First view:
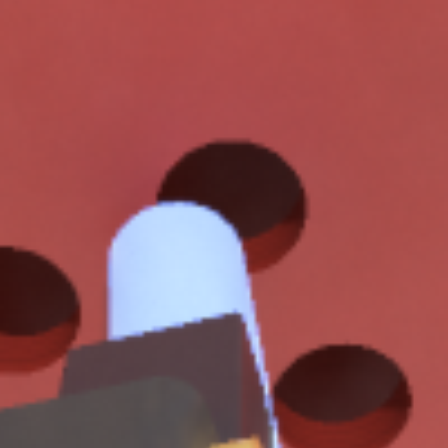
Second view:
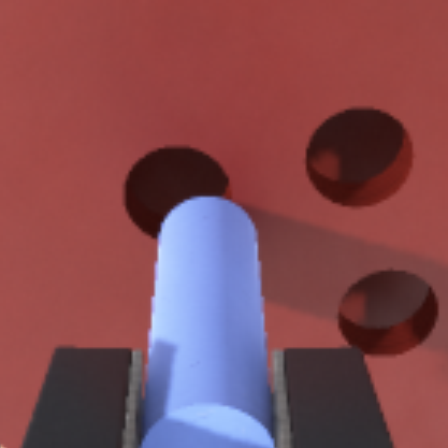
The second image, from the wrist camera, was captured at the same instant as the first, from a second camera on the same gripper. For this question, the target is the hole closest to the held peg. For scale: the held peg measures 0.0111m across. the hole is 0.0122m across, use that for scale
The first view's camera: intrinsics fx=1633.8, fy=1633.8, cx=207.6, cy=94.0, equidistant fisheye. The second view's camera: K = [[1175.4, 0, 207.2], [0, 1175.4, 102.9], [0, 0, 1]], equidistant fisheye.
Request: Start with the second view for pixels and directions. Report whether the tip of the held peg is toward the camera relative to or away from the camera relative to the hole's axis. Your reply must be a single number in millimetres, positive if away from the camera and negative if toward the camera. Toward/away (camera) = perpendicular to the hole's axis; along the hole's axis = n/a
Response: 5.4

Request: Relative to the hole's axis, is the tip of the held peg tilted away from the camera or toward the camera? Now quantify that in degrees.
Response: away, 4°

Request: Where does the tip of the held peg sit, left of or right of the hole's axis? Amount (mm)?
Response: right, 3.6 mm

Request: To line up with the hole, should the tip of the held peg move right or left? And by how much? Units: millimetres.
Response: left, 3.6 mm
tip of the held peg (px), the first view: [176, 264]
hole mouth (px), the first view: [231, 209]
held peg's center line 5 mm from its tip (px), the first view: [179, 292]
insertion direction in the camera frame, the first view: [0.00, -0.36, 0.93]
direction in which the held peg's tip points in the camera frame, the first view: [-0.06, -0.34, 0.94]
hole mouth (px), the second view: [177, 195]
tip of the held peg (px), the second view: [208, 241]
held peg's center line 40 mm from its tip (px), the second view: [207, 435]
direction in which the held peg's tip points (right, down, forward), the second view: [0.00, -0.30, 0.95]
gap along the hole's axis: 0.5 mm
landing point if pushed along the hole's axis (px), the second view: [208, 239]
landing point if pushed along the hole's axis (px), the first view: [176, 261]
